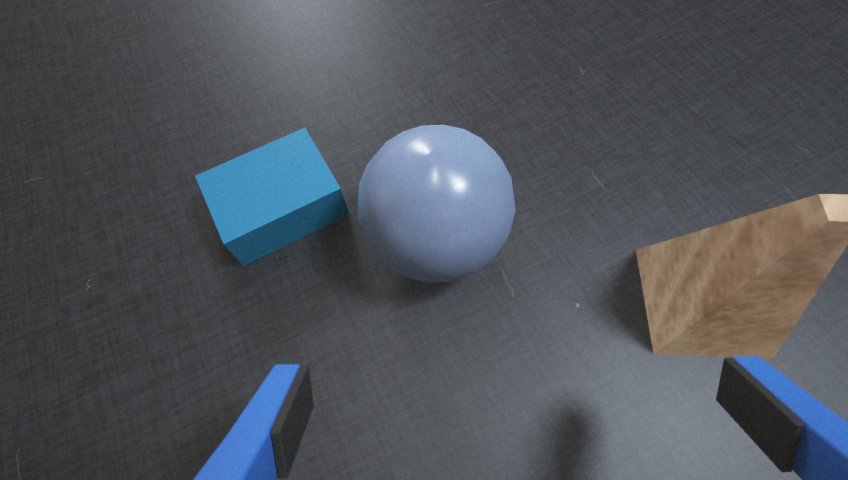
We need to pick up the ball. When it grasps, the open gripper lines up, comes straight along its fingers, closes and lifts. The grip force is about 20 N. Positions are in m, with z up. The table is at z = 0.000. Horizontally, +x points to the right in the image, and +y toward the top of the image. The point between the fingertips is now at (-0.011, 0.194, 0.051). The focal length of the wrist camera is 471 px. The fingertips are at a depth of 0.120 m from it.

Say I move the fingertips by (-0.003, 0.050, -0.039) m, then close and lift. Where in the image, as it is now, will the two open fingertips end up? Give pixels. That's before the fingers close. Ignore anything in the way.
(342, 265) and (617, 259)

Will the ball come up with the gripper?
No

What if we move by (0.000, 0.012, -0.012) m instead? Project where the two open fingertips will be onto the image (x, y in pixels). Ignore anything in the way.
(326, 350) and (684, 344)

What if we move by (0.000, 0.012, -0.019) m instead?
(330, 353) and (674, 347)
